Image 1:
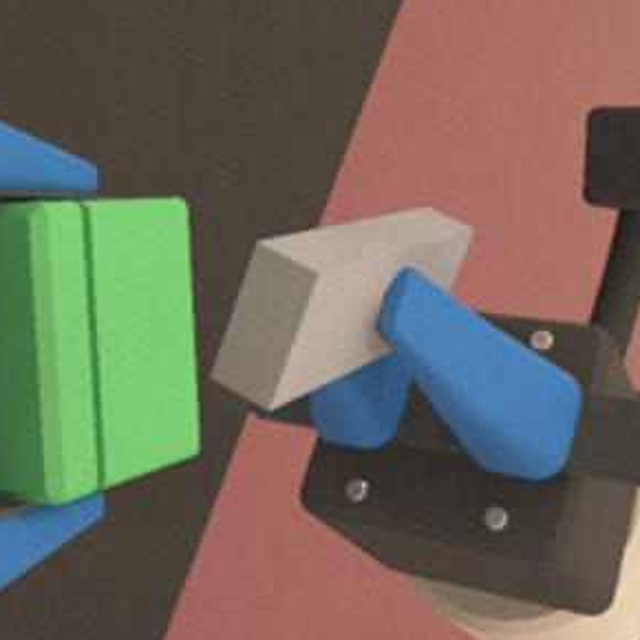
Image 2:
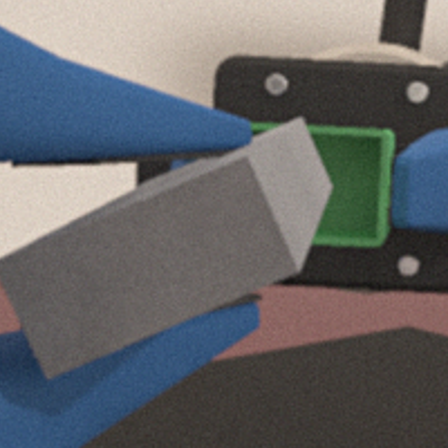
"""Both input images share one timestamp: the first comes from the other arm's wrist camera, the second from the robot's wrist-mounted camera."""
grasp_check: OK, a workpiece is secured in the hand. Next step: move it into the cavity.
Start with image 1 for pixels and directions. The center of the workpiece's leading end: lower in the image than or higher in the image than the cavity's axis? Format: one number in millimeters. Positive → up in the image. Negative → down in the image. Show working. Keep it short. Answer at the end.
Tip at [263, 327], cavity at [129, 326]
Gap along the axis ≈ 29.6 mm
Pushed straight in, it lands at [138, 354]
Its miss has a component of 28.9 px down in the image
Scale that way ≈ 7.53 px/mm
Offset = 28.9 / 7.53 = 3.8 mm
So: -3.8

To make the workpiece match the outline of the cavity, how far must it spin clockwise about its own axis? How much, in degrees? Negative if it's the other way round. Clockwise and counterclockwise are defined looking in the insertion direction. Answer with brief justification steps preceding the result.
Across its tip, its midline runs from [239, 394] to [287, 257]
Matched to the cavity, that would run from [268, 402] to [257, 250]
So it's rolled about 26° counterclockwise
So: 26

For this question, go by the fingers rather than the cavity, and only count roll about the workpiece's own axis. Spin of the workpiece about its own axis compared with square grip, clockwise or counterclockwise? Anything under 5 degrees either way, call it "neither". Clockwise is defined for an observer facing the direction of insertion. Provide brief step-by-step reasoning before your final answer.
Across its tip, its midline runs from [239, 394] to [287, 257]
Square in the fingers, that would run from [262, 402] to [263, 250]
So it's rolled about 21° counterclockwise
So: Counterclockwise

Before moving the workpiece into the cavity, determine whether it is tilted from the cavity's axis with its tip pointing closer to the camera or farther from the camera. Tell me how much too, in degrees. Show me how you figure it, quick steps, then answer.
Tip at [263, 327]
50 mm back along its center line: [391, 283]
If it were straight, that would be at [405, 296]
The difference has a component of 11.2 px farther from the camera
At about 4.52 px/mm, that's 11.2 / 4.52 = 2.5 mm
Its tail end leans asin(2.5 / 50) = 3° that way, so its tip points closer to the camera
So: 3 degrees closer
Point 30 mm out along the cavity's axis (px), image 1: [256, 303]
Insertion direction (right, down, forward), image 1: [-0.45, 0.09, -0.89]
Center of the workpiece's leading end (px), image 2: [242, 183]
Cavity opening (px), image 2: [291, 183]
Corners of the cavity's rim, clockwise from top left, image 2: [205, 127], [382, 136], [377, 239], [200, 231]
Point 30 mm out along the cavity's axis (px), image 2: [266, 192]
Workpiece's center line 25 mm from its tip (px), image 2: [219, 203]
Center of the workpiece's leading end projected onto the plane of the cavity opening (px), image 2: [271, 175]

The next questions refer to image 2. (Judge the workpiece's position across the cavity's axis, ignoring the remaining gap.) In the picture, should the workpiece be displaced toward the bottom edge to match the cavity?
Yes

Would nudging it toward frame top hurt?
Yes
